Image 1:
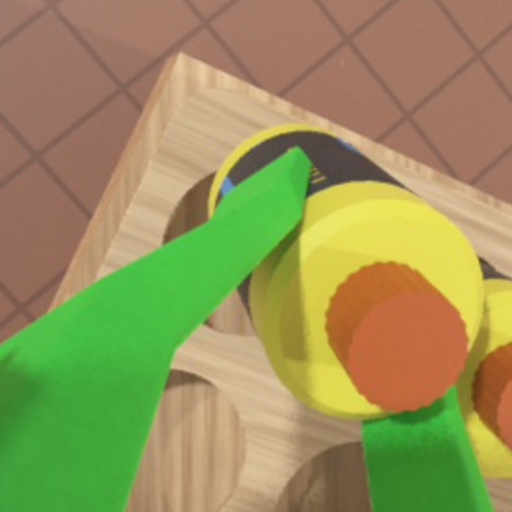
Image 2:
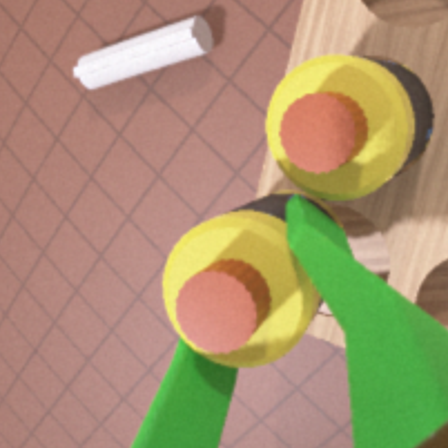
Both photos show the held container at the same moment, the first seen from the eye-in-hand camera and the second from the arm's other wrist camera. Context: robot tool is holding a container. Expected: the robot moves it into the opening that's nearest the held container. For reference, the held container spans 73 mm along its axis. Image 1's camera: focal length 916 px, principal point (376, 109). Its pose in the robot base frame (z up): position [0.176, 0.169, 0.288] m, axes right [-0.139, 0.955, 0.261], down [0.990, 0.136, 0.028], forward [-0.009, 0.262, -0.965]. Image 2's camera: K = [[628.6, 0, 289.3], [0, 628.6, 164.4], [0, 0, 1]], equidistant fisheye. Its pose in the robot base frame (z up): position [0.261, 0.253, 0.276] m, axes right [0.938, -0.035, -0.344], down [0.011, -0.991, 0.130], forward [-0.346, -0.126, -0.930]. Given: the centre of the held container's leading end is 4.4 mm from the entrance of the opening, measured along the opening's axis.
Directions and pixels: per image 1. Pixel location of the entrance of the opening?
(250, 250)

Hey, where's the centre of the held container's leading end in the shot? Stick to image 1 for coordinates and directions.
(290, 202)

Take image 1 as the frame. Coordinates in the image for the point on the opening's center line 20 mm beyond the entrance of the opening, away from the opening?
(264, 268)

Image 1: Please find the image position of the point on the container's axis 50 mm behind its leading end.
(359, 289)

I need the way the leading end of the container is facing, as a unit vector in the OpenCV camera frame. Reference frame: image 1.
[-0.30, -0.18, 0.94]

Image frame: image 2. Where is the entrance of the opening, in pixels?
(332, 262)

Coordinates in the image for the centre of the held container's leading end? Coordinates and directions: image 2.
(292, 244)

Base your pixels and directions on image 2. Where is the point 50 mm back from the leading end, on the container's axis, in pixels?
(247, 284)

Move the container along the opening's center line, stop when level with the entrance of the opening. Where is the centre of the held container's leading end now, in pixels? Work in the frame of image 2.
(296, 241)

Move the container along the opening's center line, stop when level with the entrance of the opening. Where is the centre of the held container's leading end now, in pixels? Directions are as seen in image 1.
(286, 199)

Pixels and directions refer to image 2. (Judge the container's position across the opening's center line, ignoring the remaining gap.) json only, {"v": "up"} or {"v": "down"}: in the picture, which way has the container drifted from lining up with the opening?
{"v": "up"}

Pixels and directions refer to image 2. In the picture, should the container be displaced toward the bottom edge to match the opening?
Yes

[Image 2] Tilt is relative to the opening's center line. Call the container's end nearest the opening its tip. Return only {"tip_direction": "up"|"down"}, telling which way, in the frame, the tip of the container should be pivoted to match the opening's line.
{"tip_direction": "up"}

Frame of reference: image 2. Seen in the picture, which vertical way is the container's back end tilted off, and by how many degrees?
Up, 4.3°

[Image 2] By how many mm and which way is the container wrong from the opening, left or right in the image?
11.6 mm left

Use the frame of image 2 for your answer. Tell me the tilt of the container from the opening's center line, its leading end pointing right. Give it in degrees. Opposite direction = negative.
-7.9

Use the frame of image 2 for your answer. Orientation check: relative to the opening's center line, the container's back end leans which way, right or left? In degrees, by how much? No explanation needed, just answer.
right, 7.9°

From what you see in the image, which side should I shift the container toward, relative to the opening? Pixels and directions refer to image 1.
The left

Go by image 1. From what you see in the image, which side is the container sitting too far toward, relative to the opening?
The right

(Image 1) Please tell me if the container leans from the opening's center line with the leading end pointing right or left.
left

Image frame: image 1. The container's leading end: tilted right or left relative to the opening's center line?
left
